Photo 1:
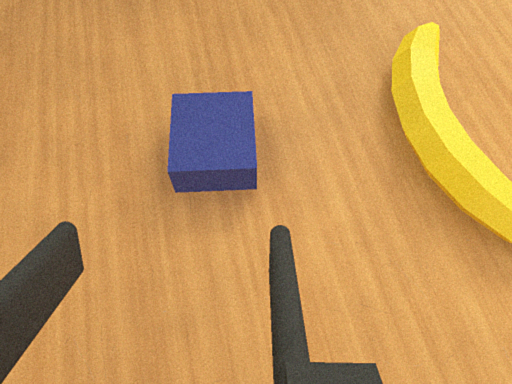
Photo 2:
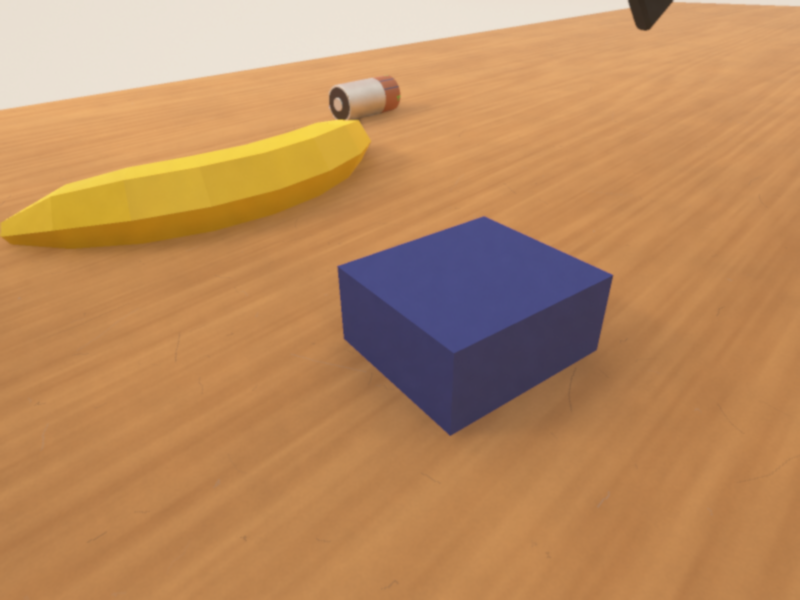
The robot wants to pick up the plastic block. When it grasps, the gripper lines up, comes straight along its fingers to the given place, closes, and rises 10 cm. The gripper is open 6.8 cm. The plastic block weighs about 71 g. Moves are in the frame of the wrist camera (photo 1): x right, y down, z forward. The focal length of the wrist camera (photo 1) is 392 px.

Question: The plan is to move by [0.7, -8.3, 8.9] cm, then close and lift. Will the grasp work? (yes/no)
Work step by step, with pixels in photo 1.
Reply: Open fingertips: [160, 85] and [275, 87]
Their height above the table: 4.5 cm
Way in: clear.
Between the pads: nothing. They close 1.3 cm to the side of it.
Answer: no

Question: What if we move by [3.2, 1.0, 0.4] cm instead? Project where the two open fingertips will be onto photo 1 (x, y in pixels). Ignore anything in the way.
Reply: [171, 272] and [353, 275]

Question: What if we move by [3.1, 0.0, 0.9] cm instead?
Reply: [173, 243] and [349, 247]

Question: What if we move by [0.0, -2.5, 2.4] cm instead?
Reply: [106, 180] and [267, 183]
